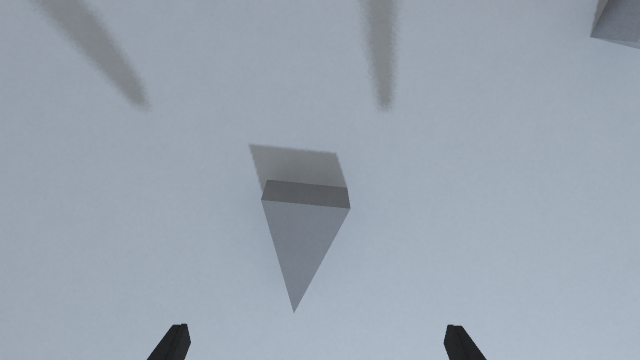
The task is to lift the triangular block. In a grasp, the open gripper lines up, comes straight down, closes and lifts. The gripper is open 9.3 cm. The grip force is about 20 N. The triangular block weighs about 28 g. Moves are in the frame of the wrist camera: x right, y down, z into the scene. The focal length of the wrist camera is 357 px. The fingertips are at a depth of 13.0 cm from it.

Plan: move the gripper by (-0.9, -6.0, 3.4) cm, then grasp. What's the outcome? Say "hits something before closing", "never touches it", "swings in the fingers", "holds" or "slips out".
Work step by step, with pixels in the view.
Open fingertips: (197, 169) and (400, 170)
Their height above the table: 1.5 cm
Way in: clear.
Between the pads: nothing. They close 0.8 cm to the side of it.
Answer: never touches it

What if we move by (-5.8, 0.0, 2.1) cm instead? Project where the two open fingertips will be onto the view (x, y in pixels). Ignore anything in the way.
(71, 310) and (291, 311)

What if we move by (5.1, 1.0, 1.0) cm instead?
(329, 346) and (566, 347)

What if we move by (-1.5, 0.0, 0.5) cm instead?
(154, 326) and (400, 327)

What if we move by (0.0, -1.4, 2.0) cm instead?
(207, 278) and (428, 279)
